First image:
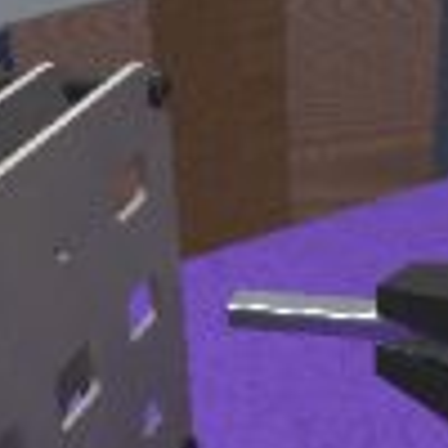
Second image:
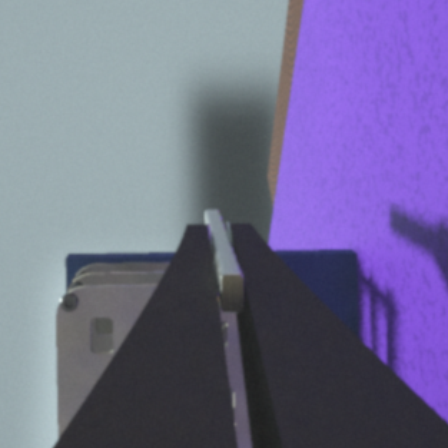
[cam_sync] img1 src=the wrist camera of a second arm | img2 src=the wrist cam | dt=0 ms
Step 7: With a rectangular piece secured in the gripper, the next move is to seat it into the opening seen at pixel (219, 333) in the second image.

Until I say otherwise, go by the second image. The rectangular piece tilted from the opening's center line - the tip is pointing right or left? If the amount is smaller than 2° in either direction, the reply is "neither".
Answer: neither
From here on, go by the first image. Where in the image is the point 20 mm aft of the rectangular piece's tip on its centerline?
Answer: (323, 315)
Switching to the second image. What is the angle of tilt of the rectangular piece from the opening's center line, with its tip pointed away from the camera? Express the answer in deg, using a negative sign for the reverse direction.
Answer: 0
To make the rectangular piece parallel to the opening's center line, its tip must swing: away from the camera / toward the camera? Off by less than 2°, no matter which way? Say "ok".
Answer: ok
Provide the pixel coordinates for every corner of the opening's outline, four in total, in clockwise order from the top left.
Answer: (211, 321), (227, 320), (227, 346), (211, 347)
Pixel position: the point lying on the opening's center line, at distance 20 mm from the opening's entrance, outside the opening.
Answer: (223, 357)
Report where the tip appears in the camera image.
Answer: (212, 221)
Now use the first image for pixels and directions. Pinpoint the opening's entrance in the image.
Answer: (155, 415)
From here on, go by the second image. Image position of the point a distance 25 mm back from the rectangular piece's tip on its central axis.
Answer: (216, 237)
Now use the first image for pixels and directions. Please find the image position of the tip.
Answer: (234, 308)
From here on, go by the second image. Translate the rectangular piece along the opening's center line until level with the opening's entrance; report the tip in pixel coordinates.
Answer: (212, 220)
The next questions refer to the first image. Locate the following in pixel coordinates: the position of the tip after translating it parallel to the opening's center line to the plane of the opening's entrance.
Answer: (227, 307)
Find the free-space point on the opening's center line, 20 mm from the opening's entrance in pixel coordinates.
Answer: (253, 427)
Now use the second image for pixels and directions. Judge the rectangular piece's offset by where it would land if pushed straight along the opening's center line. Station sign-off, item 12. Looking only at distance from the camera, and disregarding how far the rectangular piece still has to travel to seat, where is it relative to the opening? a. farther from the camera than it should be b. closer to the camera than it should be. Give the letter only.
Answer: b
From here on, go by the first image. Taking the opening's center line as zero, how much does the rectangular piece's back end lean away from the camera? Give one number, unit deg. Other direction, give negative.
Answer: 0
